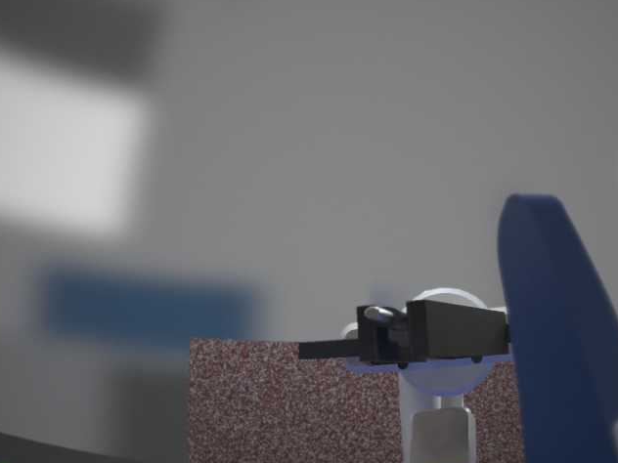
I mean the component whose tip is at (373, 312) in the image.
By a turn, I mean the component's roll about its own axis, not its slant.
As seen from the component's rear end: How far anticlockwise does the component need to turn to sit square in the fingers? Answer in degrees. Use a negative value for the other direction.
-6.0

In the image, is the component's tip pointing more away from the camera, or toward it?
Toward

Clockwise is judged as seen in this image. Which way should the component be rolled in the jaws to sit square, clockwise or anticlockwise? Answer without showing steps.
Anticlockwise
